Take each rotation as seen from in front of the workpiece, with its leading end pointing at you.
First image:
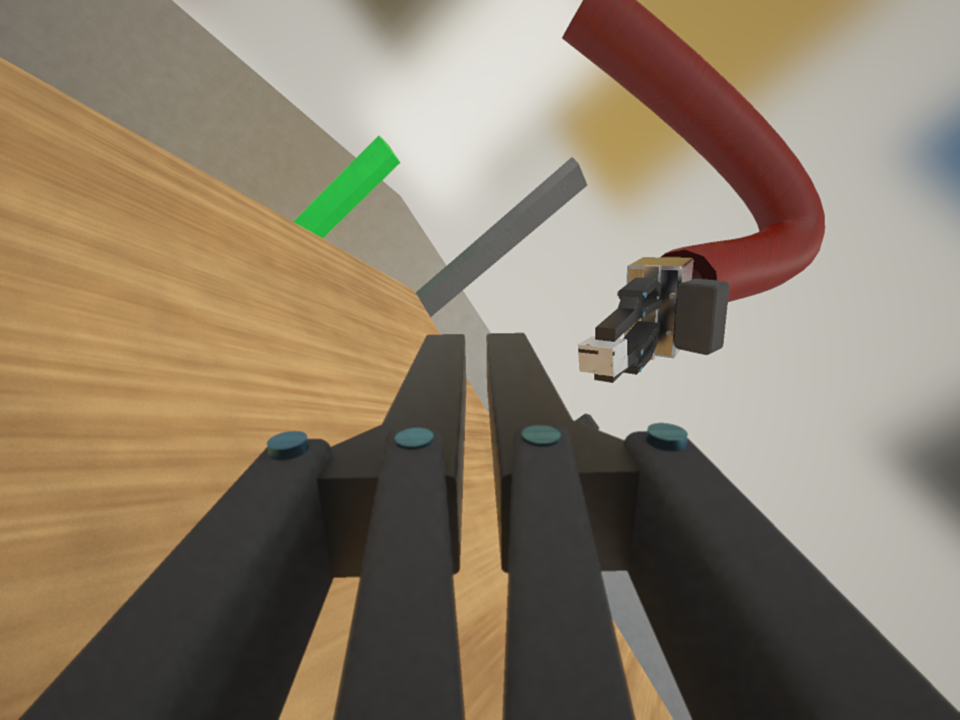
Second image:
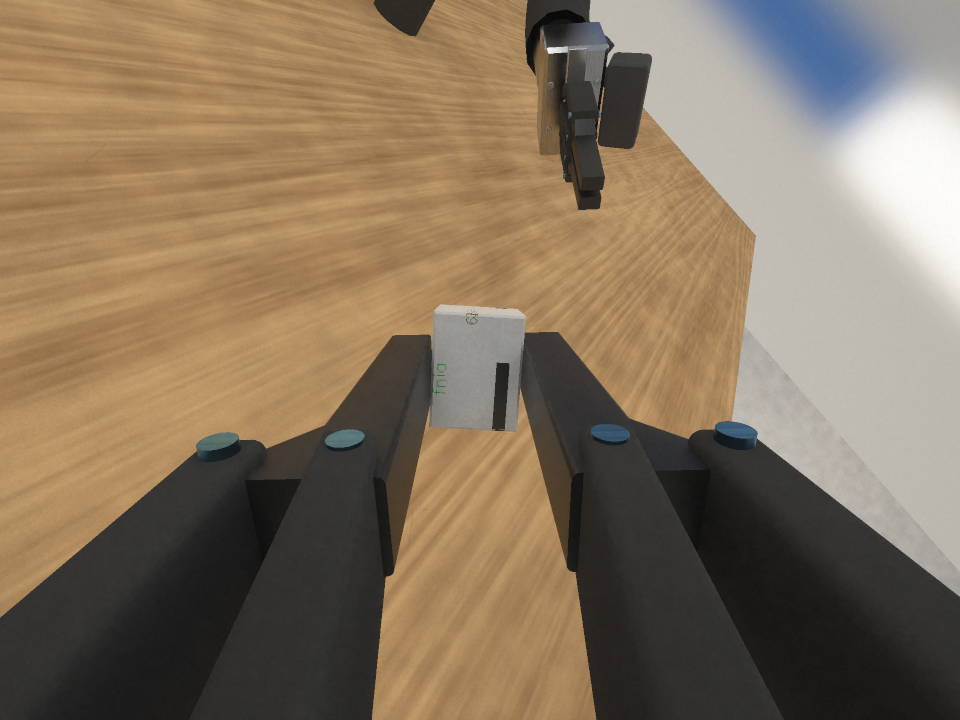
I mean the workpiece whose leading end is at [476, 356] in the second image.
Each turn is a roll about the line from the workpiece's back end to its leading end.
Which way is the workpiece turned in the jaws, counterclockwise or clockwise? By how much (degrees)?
5° counterclockwise
